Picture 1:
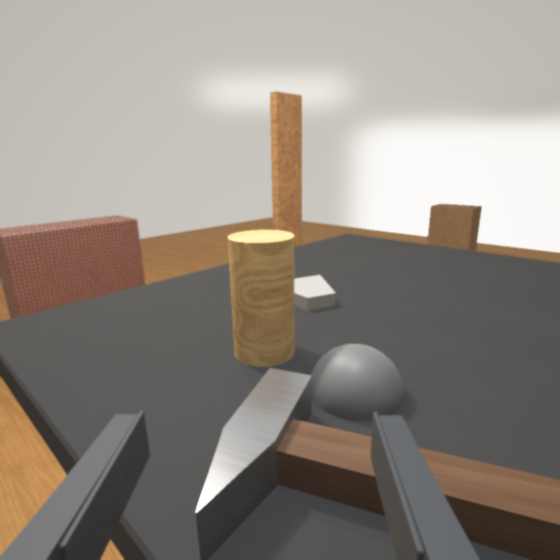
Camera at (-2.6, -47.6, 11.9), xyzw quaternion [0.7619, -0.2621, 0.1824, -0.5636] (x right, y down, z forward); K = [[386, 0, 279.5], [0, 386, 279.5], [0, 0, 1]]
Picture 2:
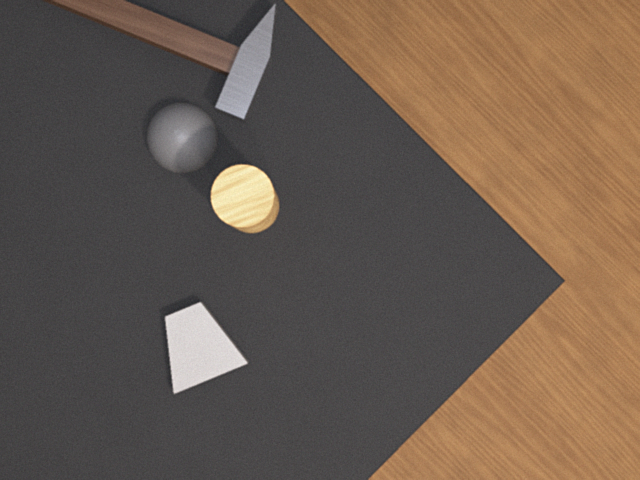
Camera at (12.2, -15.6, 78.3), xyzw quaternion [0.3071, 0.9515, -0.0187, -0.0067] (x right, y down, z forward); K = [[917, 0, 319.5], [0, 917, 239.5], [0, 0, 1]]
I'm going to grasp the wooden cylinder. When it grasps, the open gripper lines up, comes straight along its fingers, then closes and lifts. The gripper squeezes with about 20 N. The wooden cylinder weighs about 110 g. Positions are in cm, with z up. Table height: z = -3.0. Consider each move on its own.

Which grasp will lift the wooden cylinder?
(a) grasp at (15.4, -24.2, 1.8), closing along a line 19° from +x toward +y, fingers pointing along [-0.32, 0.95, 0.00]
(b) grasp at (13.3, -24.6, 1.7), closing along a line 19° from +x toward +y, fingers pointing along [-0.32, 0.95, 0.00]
(b)
